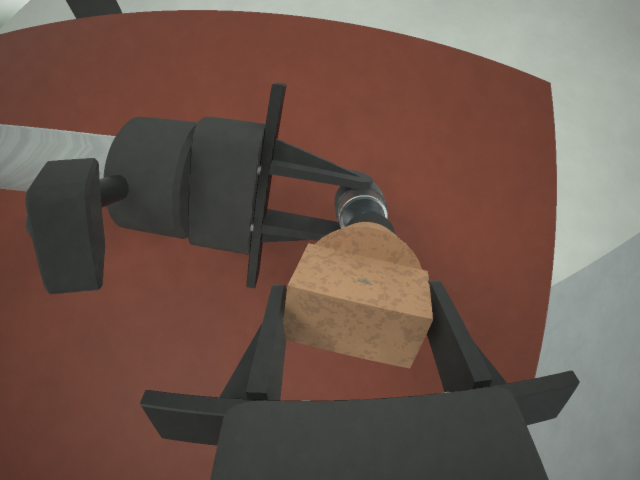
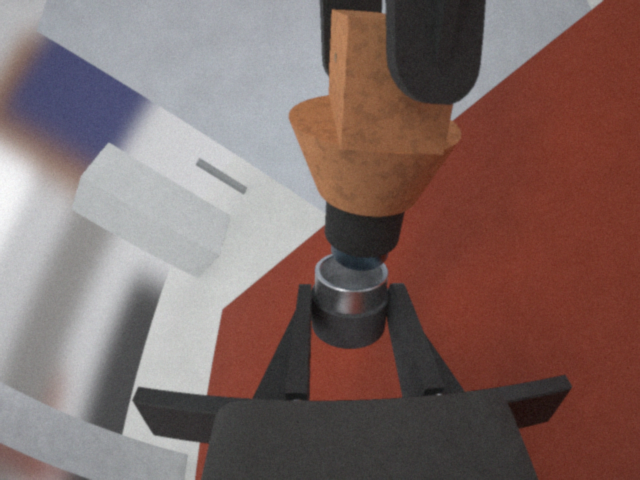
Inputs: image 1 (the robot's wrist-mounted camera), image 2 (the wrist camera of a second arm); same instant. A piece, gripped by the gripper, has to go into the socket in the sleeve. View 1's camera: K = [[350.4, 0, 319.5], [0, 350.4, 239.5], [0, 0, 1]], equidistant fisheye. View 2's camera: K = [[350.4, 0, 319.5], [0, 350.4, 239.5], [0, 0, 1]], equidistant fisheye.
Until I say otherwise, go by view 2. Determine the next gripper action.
Tilt the piece's rear end 3° left and 11° away from the camera, pivoting on its tip. Move the piece 2.4 mm left and 4.9 mm toward the camera. Then slide it straight in.
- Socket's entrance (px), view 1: (363, 218)
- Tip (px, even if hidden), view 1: (371, 228)
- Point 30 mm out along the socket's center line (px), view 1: (370, 244)
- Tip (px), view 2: (359, 252)
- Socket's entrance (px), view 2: (351, 269)
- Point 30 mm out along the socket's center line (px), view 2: (355, 193)
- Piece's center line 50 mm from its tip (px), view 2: (374, 125)
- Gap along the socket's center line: 4.8 mm
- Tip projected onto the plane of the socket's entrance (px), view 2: (358, 262)
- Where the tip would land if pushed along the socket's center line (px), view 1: (370, 224)
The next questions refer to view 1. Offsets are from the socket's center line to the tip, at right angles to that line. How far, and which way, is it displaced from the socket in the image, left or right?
2.6 mm right
